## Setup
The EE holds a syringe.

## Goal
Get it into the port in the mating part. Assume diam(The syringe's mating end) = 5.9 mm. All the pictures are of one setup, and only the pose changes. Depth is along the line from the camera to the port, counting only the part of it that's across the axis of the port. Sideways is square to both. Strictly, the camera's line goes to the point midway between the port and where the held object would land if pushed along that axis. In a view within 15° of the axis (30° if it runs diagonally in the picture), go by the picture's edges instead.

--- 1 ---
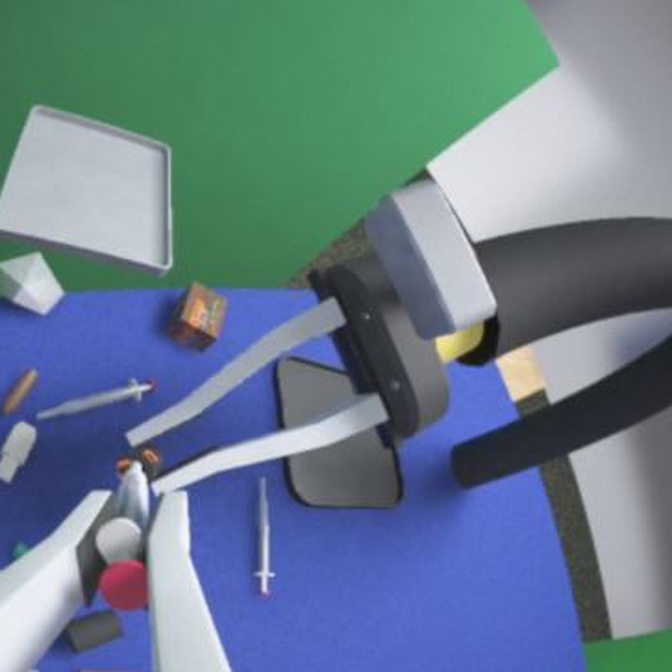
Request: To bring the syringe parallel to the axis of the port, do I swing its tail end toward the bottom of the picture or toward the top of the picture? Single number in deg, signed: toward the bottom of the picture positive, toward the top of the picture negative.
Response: -4
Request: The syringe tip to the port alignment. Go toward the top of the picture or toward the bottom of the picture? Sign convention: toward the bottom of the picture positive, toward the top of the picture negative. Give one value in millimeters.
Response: 1.6
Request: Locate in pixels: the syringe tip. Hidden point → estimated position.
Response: x=134, y=467
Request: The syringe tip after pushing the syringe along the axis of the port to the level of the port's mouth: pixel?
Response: x=135, y=466

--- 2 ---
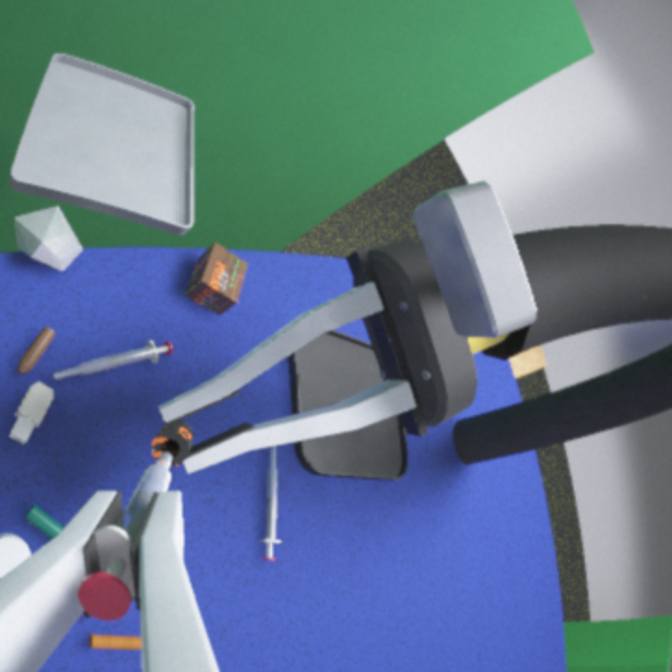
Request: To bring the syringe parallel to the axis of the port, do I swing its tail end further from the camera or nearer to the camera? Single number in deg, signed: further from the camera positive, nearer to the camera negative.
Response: -2
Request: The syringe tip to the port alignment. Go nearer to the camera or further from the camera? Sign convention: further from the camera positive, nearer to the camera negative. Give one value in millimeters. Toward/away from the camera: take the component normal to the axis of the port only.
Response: -3.8
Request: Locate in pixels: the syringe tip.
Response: x=165, y=458
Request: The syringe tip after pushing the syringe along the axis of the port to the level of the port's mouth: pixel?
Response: x=166, y=456

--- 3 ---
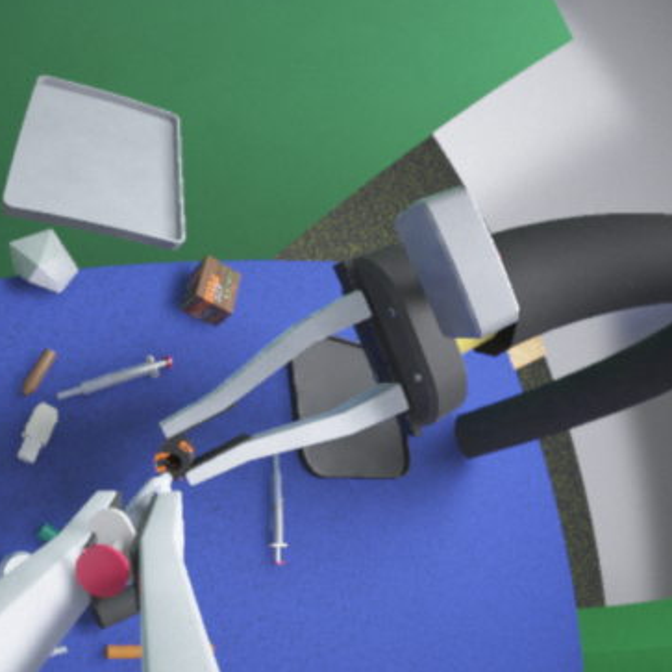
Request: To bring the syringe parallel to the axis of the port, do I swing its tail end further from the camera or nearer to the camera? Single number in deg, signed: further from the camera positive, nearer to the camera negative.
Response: 5
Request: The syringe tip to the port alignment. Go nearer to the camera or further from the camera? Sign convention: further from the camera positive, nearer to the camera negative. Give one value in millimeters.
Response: -4.4
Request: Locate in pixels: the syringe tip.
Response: x=165, y=478
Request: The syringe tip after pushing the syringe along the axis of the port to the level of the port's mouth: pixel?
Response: x=168, y=471

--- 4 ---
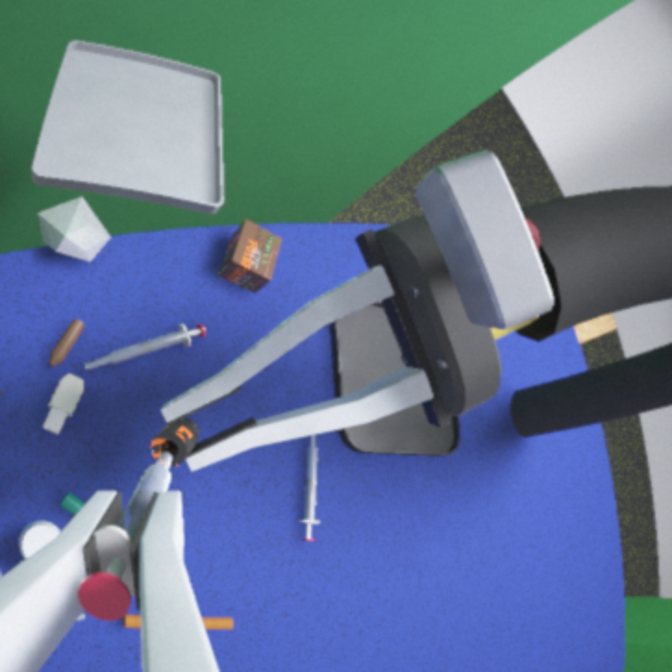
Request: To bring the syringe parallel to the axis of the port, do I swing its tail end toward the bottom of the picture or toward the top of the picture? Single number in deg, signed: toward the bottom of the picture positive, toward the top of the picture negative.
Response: 3
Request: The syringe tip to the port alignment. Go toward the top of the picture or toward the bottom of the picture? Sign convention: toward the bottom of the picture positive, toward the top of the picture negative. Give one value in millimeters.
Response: -1.8
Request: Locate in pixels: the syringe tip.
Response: x=165, y=458
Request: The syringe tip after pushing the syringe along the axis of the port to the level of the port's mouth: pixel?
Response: x=169, y=453

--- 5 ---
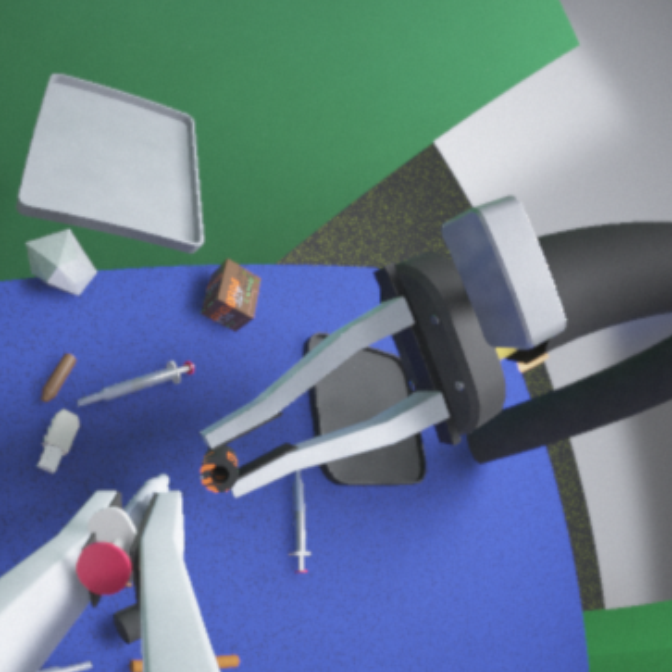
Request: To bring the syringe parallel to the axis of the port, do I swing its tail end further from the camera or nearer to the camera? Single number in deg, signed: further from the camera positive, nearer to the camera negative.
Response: 6
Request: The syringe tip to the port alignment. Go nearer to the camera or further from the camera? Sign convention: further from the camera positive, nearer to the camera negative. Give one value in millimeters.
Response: -8.4
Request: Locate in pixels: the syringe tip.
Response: x=162, y=480
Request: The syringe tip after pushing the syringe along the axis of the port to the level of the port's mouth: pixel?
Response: x=163, y=479

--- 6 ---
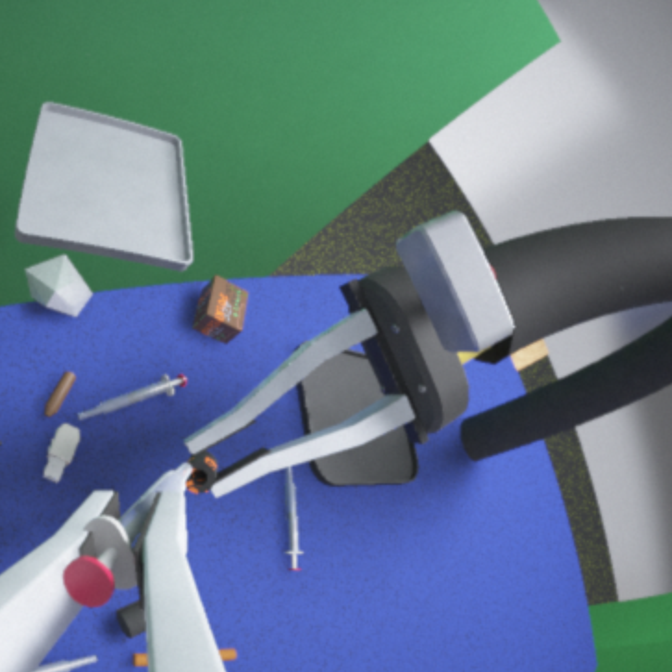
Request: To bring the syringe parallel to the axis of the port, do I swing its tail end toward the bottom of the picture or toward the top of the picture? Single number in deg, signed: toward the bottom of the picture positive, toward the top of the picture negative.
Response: 0
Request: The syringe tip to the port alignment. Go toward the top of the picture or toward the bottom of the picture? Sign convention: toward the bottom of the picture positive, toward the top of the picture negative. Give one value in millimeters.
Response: 10.0
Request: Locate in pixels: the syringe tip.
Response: x=185, y=468
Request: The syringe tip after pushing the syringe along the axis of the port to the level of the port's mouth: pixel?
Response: x=191, y=455

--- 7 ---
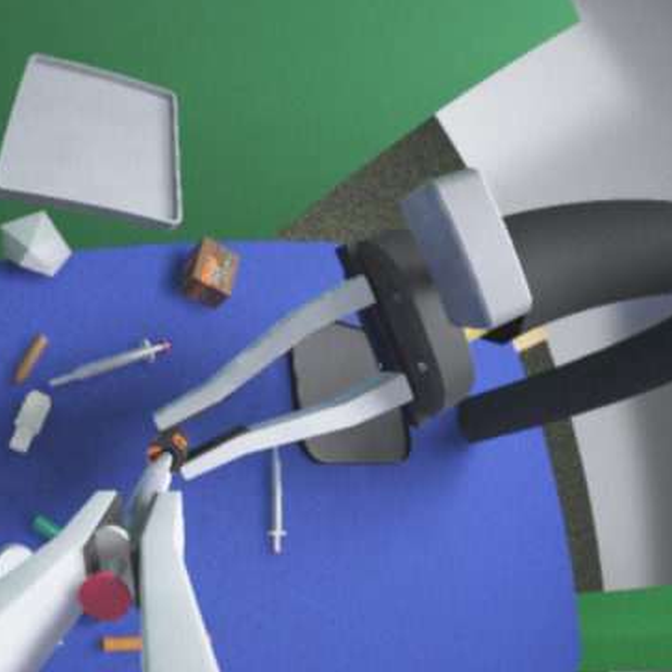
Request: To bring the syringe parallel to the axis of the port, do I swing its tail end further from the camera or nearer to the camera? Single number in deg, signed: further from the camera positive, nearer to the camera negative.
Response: 0
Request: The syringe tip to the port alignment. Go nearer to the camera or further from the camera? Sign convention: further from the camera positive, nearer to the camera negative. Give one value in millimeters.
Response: 0.0
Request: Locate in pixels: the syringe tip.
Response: x=165, y=458
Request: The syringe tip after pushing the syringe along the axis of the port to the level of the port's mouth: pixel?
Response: x=165, y=457

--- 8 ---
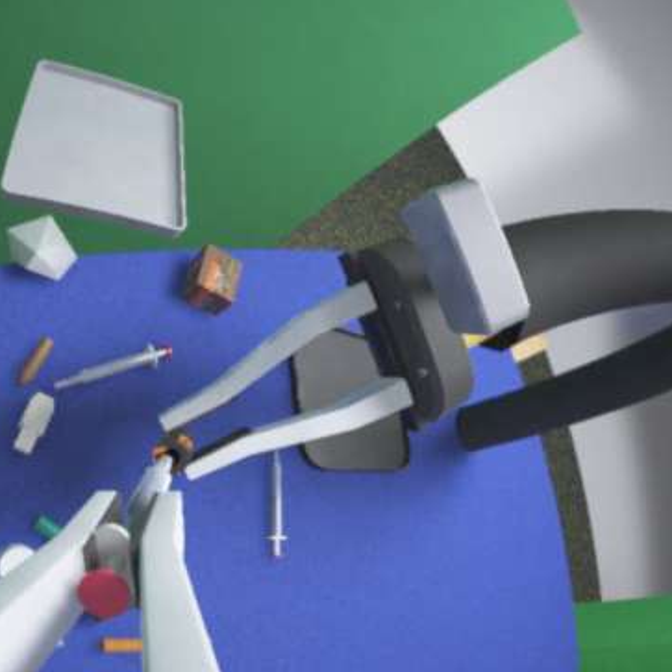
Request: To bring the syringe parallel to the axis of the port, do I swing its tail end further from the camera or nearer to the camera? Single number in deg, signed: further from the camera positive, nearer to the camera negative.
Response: 0
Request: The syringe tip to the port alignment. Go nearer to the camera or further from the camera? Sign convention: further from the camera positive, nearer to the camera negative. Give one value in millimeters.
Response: -0.8
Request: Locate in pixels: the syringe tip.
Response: x=165, y=460
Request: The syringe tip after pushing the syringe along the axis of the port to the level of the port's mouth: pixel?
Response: x=167, y=457
